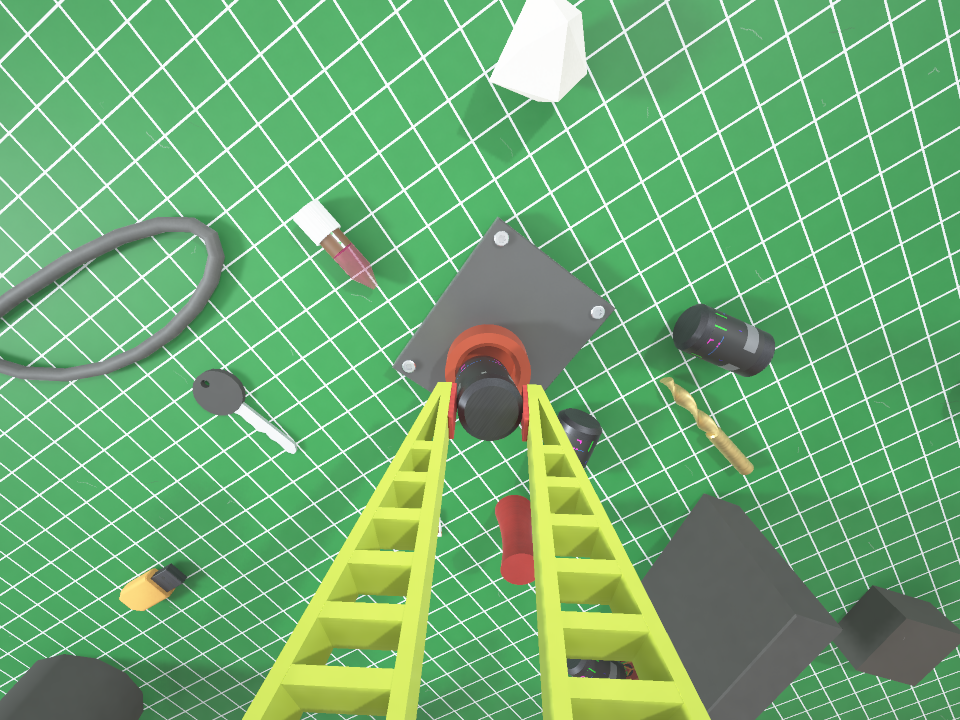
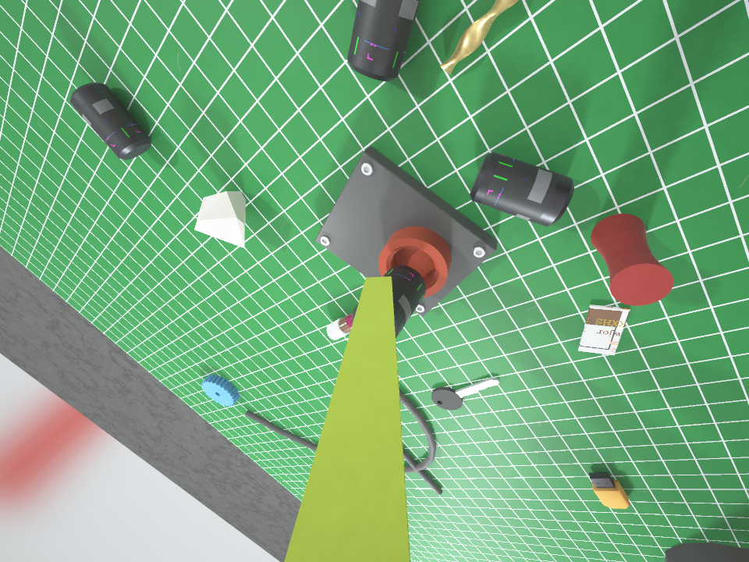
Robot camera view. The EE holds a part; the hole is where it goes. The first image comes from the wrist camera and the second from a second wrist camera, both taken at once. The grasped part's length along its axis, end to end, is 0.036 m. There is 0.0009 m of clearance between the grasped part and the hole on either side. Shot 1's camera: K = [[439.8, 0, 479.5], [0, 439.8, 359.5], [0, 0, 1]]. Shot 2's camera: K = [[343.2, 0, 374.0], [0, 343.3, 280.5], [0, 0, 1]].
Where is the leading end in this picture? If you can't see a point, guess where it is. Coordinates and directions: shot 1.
(481, 380)
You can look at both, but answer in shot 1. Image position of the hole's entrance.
(487, 374)
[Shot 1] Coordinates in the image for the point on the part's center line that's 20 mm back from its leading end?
(486, 396)
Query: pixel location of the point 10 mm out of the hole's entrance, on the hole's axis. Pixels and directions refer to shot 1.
(488, 384)
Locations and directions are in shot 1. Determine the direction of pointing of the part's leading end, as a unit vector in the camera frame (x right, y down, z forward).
[-0.08, -0.23, 0.97]
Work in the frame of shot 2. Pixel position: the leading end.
(406, 282)
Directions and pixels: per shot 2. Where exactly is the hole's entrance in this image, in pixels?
(411, 269)
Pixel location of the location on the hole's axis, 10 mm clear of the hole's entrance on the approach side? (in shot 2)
(406, 281)
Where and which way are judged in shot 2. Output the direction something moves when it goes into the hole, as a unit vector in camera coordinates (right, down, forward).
[0.33, -0.56, 0.76]
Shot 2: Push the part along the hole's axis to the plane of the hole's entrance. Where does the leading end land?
(410, 273)
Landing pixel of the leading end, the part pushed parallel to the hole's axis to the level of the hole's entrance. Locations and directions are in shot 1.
(481, 372)
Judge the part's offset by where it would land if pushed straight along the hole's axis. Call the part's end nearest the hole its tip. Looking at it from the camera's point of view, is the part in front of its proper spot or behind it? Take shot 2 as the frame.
behind
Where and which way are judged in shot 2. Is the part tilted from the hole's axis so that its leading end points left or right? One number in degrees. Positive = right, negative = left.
9
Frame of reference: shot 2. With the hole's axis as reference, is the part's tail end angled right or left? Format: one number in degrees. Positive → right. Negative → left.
-9
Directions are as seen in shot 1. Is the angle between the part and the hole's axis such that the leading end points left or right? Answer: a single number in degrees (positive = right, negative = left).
-4
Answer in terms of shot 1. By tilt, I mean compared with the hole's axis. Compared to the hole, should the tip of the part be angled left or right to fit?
Right.
